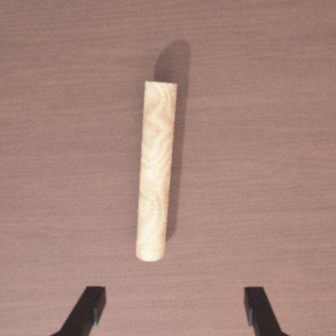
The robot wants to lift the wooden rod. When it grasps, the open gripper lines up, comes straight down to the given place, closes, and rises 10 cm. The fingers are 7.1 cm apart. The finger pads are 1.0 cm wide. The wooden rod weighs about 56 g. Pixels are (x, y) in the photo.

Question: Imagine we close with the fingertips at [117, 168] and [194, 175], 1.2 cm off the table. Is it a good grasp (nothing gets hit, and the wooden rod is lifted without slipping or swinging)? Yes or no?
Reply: Yes
